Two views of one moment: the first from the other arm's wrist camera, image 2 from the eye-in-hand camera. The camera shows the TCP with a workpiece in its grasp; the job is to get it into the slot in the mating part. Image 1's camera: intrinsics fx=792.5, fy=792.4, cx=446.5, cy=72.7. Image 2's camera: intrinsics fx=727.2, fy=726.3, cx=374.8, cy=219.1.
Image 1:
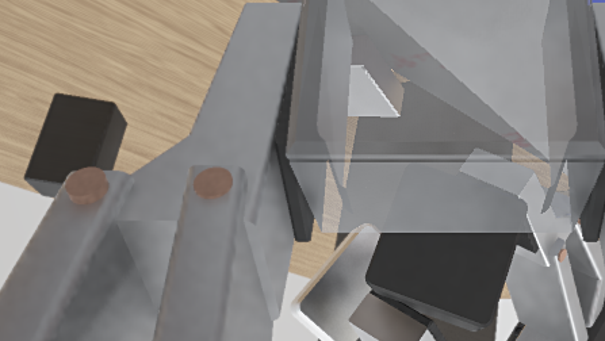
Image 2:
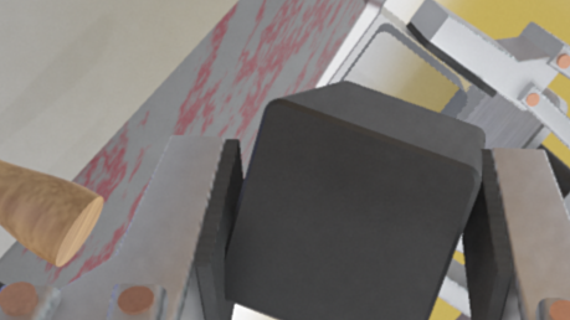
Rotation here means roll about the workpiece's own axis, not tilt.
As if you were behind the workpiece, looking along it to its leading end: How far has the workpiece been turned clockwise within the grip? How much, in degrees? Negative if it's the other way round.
16
